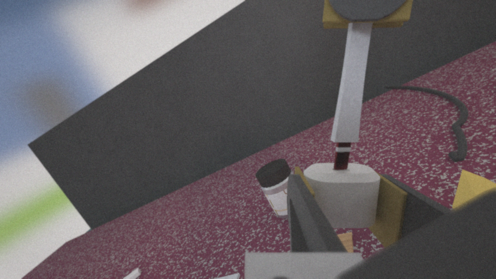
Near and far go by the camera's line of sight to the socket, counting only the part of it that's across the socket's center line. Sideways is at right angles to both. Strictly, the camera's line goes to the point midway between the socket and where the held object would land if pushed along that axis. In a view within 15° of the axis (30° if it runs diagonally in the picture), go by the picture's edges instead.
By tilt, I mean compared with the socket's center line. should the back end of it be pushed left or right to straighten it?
left

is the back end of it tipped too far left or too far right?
right

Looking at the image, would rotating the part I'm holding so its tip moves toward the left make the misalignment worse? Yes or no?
Yes
